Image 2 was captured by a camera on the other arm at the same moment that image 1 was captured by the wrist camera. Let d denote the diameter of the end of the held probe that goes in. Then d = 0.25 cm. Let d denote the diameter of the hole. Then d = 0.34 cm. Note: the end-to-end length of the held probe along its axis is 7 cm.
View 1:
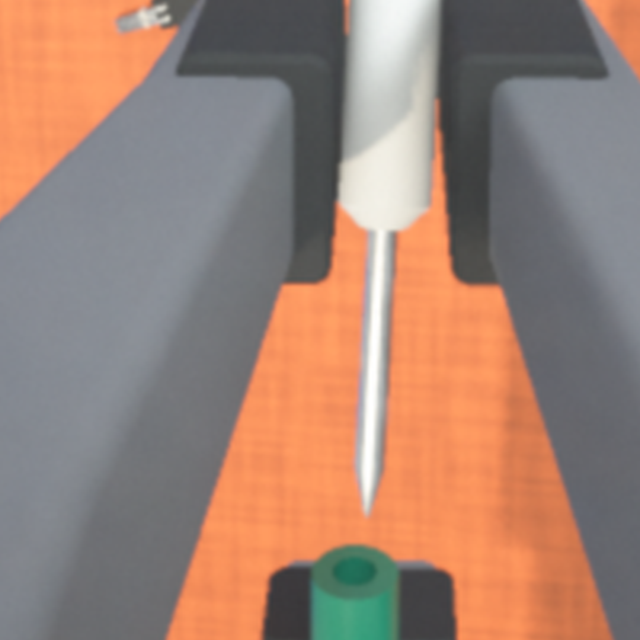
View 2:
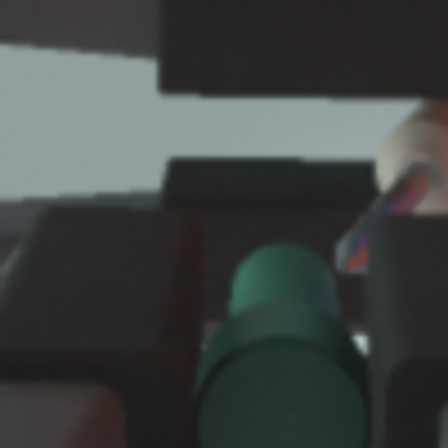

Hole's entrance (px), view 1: [354, 571]

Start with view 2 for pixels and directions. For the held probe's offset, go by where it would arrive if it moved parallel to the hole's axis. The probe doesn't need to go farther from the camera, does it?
Yes, it does.

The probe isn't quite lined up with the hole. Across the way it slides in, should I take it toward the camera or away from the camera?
away
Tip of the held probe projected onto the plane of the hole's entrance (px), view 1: [367, 541]
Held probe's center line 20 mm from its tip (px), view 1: [381, 258]
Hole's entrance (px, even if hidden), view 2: [284, 294]
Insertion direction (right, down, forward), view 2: [-0.01, 0.20, -0.98]
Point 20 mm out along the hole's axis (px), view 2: [286, 214]
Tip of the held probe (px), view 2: [340, 271]
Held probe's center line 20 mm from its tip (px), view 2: [411, 186]
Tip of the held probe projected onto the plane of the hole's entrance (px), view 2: [341, 281]

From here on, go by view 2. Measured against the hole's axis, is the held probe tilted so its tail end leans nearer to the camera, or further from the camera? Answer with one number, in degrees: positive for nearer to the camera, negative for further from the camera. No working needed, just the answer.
2

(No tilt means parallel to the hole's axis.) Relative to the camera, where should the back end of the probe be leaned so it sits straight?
Away from the camera
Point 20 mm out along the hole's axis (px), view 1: [354, 331]
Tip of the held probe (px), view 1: [367, 516]

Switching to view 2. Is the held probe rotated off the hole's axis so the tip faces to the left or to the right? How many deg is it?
Left, 16°

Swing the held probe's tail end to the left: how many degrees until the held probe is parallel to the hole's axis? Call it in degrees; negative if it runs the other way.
16

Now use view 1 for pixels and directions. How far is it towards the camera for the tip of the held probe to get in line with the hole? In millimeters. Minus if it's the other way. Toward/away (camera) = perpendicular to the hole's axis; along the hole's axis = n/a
3.6
